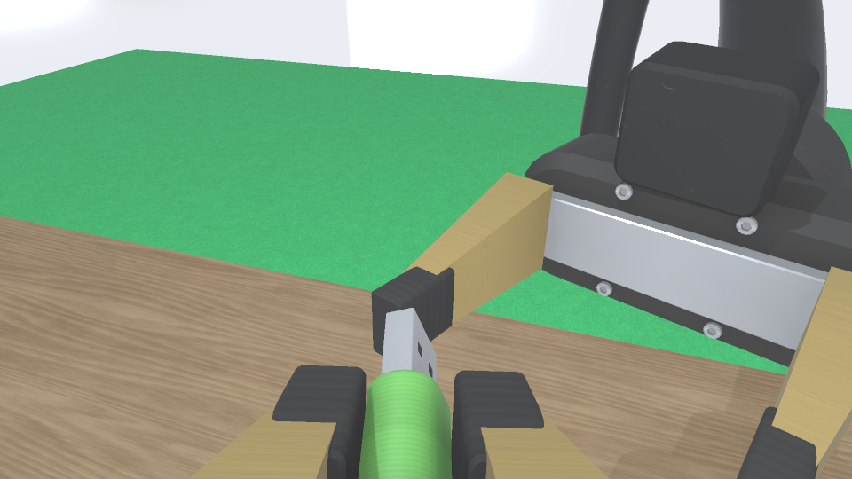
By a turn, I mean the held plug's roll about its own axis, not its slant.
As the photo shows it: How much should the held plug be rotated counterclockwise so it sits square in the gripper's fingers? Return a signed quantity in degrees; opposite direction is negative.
-19.7
